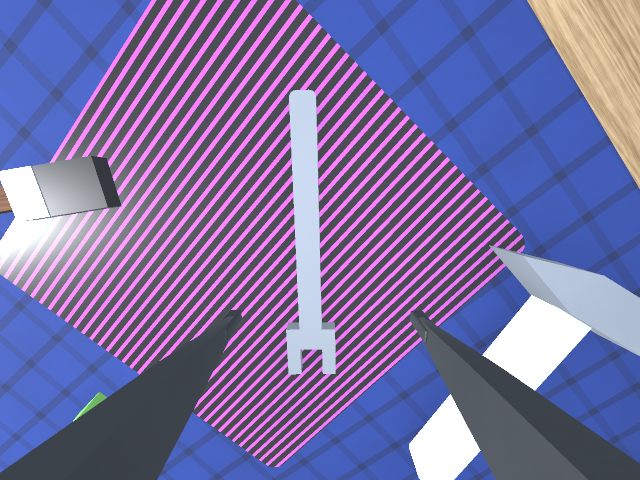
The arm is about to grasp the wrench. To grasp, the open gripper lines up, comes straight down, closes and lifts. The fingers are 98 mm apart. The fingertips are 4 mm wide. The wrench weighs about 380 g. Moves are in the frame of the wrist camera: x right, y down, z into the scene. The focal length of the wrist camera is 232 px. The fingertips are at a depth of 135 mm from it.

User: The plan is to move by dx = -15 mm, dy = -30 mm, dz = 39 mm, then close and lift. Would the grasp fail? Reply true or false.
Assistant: true

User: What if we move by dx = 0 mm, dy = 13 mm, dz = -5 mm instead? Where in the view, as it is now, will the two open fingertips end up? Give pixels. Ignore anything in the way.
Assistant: [238, 341] and [413, 342]

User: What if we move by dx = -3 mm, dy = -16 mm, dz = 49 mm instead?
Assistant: [258, 274] and [381, 274]

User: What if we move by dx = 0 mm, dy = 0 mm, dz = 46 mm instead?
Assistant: [261, 296] and [386, 296]

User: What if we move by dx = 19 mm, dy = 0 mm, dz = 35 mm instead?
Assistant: [283, 299] and [417, 300]

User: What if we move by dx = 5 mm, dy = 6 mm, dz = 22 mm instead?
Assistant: [260, 312] and [405, 313]

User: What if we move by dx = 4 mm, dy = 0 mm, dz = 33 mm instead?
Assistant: [261, 300] and [397, 300]
